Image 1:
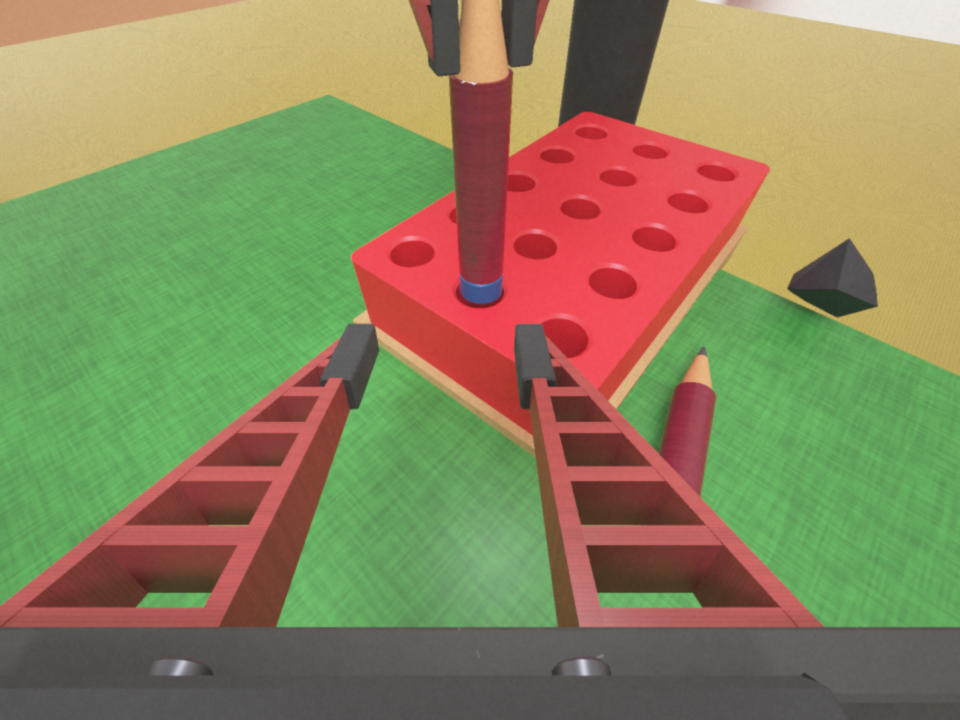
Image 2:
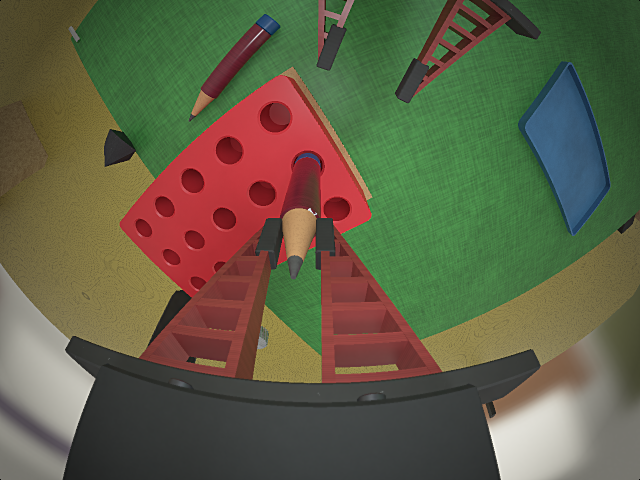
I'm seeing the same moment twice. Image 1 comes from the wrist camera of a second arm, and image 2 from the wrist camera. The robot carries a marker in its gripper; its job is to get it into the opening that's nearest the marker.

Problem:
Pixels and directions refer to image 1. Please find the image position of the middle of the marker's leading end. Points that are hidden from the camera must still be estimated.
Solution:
(481, 290)

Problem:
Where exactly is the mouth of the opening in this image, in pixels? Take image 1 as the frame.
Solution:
(480, 289)

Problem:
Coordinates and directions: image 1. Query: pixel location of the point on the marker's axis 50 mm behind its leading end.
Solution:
(481, 175)

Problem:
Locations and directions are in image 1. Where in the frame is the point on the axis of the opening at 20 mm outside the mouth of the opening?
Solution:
(479, 249)

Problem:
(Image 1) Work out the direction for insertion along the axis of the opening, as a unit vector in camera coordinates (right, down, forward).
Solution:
[0.00, 0.62, 0.78]

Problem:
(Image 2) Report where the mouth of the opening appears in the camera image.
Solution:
(307, 166)

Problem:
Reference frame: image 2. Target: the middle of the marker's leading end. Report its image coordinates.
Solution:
(307, 164)

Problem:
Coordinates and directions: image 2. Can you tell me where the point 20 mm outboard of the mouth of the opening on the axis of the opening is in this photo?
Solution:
(306, 176)

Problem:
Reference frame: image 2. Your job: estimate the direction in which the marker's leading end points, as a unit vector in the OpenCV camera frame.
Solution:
[0.00, -0.58, 0.81]

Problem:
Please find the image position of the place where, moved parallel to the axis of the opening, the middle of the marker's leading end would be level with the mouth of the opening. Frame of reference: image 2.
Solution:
(307, 164)

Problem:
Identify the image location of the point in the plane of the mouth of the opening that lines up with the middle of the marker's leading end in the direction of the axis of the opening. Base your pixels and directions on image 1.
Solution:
(481, 291)

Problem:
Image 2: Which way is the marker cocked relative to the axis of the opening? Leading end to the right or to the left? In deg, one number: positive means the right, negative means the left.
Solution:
-0.1

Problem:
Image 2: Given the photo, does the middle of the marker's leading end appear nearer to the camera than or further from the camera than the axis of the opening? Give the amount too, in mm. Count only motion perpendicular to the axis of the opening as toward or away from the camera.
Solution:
Nearer, 1 mm

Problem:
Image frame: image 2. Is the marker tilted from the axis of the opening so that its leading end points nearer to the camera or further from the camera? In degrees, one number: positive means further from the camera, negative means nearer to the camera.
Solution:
-0.1
